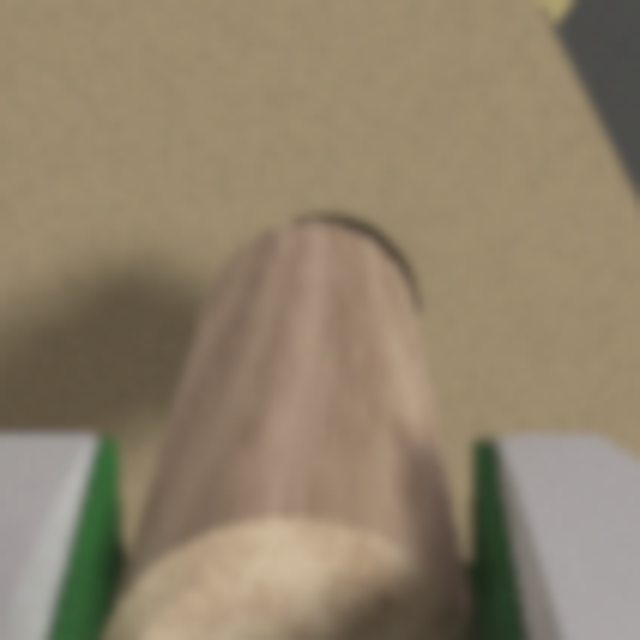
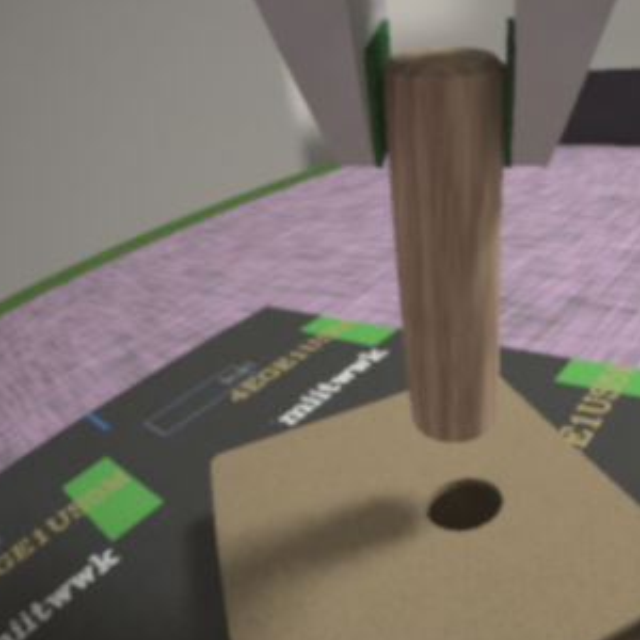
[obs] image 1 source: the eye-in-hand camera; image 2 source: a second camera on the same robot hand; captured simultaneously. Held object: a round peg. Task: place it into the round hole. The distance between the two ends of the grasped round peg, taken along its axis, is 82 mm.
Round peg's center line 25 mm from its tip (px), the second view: [451, 331]

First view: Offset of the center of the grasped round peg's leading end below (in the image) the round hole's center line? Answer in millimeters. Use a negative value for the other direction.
0.1

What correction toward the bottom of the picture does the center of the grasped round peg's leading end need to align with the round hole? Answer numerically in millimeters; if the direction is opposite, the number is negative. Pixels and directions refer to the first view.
-0.1

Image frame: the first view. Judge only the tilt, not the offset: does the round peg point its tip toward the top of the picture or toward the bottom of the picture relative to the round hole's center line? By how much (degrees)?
11° up
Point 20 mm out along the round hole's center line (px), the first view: [300, 315]
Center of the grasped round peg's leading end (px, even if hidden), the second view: [455, 416]
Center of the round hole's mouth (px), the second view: [464, 503]
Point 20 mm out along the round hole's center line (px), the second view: [451, 444]
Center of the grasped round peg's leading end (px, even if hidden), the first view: [310, 321]
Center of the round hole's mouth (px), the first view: [327, 305]

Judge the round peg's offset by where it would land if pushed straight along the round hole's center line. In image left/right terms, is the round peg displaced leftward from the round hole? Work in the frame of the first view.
No
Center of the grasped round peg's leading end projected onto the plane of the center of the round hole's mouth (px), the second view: [472, 503]
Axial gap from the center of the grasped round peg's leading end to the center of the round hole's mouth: 28.5 mm

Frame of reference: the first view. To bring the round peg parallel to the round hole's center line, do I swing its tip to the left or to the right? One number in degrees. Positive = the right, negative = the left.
8
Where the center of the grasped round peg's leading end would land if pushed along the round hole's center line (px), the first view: [347, 306]
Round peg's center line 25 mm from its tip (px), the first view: [306, 395]
